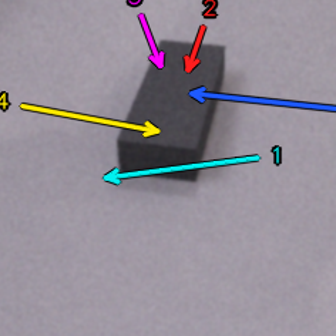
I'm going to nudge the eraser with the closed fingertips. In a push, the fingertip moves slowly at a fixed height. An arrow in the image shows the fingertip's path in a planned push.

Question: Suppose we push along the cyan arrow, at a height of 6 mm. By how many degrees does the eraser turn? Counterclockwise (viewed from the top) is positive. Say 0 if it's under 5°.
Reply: -38
